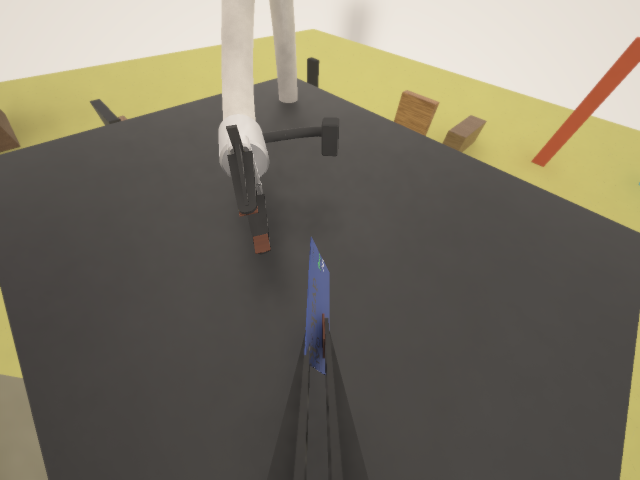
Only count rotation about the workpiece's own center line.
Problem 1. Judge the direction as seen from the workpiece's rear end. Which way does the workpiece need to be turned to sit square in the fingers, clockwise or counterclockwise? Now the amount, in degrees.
17° clockwise
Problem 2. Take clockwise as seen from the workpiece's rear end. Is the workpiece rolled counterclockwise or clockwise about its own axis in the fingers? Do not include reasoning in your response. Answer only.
counterclockwise
